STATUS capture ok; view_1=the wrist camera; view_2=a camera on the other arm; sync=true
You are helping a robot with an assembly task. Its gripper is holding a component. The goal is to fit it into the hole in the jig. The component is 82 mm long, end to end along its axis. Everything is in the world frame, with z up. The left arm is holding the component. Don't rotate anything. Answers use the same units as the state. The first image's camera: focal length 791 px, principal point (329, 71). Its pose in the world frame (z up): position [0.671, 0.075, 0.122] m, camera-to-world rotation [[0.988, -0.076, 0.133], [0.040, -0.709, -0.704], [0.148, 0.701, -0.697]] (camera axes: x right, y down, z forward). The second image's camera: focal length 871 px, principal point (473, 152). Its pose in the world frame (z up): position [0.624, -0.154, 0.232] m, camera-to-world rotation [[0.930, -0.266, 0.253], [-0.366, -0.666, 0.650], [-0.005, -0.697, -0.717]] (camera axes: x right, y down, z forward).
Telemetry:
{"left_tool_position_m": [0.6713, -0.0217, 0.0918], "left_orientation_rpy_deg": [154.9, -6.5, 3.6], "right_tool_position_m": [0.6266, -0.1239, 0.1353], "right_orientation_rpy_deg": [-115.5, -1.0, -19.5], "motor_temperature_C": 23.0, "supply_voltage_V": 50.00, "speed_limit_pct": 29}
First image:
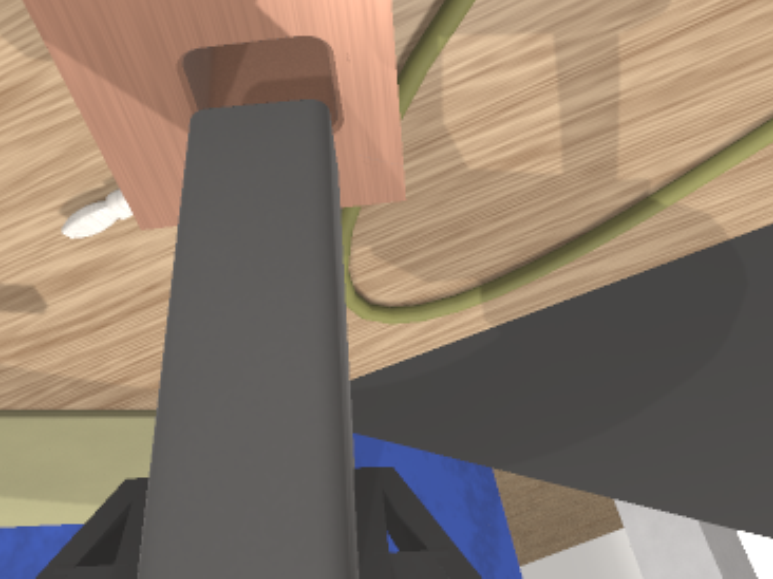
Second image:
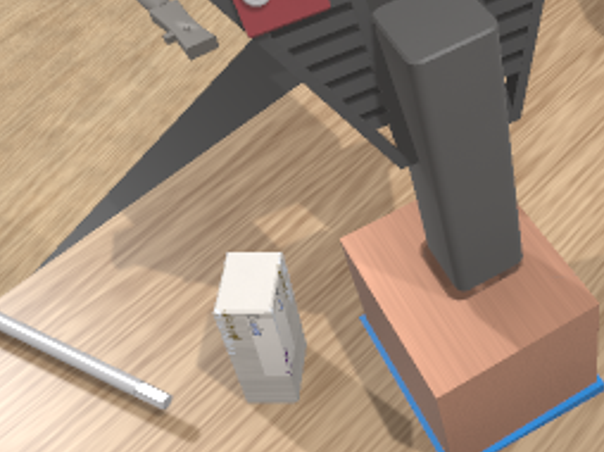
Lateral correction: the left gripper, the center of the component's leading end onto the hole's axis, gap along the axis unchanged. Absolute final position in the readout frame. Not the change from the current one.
[0.6708, -0.0179, 0.0918]

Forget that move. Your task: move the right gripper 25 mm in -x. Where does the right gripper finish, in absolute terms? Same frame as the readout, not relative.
[0.6016, -0.1239, 0.1353]
